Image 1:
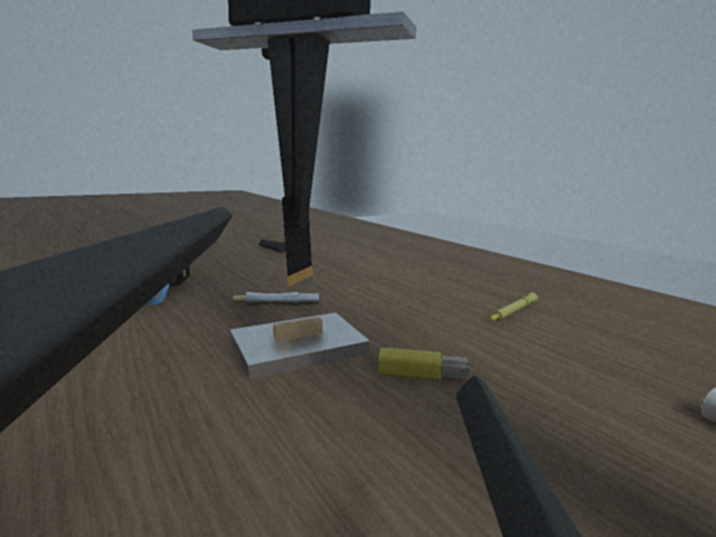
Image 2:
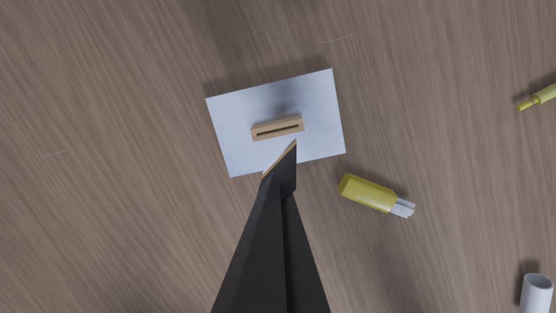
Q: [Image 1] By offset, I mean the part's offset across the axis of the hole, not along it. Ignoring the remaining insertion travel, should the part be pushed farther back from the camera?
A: Yes.
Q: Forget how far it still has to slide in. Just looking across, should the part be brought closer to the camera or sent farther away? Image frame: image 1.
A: farther away
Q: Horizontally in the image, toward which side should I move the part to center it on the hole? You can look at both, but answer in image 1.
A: The left.
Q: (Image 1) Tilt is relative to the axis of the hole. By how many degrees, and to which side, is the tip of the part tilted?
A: 3° to the right
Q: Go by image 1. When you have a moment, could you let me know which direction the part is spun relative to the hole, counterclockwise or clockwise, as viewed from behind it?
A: Counterclockwise
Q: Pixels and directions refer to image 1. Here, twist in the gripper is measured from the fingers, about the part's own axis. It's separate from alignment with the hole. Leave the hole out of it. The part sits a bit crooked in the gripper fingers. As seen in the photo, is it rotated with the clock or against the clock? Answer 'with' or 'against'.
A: with
